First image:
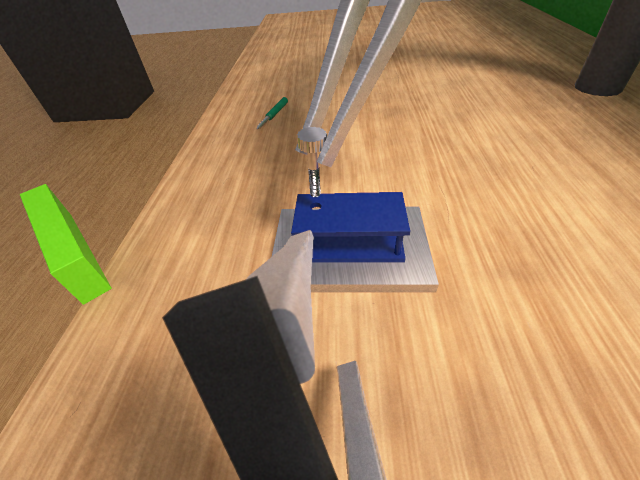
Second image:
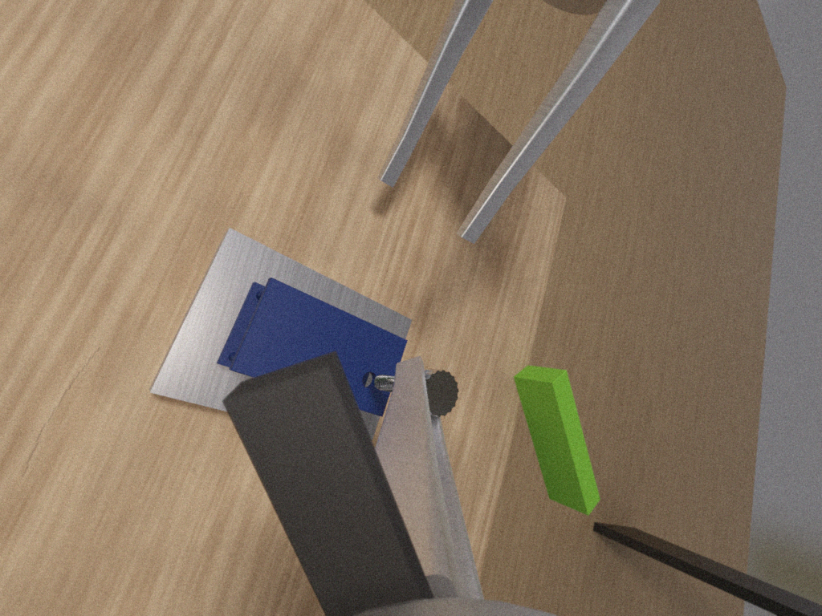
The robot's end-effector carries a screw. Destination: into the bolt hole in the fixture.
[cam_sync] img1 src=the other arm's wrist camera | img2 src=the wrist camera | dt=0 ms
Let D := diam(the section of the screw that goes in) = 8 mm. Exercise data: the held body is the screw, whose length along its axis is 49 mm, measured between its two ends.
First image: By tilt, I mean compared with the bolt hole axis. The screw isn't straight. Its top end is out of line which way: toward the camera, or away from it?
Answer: toward
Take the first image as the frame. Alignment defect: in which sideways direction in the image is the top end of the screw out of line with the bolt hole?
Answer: Right
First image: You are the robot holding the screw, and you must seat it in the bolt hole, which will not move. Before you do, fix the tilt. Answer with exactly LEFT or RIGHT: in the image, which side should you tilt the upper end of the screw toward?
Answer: LEFT
